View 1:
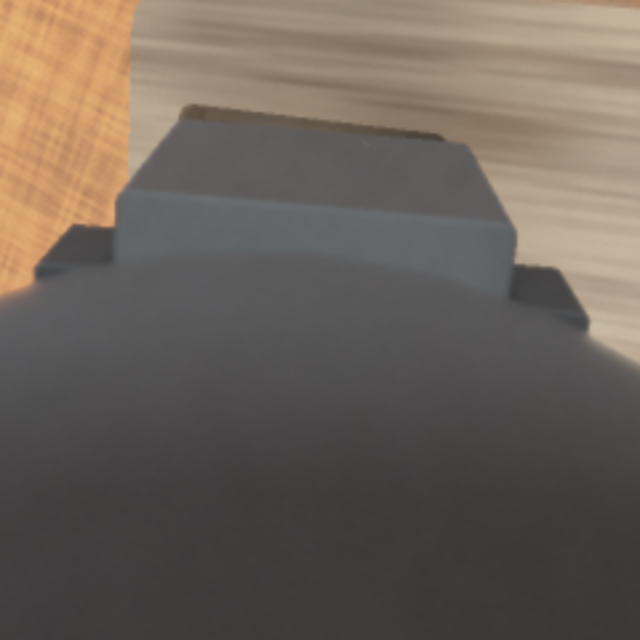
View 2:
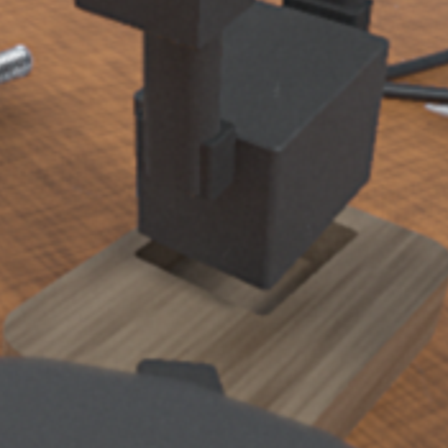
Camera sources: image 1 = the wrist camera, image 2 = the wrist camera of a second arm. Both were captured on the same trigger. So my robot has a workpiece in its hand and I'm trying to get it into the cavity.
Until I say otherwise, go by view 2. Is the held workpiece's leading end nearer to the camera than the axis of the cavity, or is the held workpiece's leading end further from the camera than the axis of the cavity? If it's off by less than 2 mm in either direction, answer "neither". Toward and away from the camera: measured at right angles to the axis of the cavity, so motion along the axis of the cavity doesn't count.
Nearer
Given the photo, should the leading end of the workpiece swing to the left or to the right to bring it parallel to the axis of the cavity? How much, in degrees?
5° left
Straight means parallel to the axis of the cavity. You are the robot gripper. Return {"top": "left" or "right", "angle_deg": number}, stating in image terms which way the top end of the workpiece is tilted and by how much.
{"top": "left", "angle_deg": 5}
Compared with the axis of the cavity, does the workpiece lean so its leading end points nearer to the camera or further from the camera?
Further
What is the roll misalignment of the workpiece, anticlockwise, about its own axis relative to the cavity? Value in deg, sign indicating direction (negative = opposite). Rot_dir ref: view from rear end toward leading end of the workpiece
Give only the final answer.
-1
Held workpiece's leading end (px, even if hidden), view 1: [313, 233]
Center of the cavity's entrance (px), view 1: [302, 216]
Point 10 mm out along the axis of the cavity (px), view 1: [289, 232]
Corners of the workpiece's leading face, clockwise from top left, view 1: [177, 121], [468, 146], [443, 340], [168, 314]
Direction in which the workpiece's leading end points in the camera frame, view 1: [0.06, -0.23, 0.97]
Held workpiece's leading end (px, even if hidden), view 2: [255, 205]
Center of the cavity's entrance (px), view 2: [248, 243]
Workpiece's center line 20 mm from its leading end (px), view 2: [258, 142]
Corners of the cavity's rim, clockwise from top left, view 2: [130, 254], [235, 181], [361, 232], [264, 318]
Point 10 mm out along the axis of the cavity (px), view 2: [254, 211]
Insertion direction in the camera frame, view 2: [-0.04, 0.86, 0.52]
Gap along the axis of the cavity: 15.1 mm
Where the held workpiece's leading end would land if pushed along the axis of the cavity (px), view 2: [246, 255]
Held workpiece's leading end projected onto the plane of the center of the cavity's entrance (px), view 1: [331, 208]
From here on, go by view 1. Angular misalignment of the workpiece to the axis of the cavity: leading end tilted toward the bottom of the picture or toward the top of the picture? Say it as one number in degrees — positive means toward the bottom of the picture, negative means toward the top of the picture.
-1
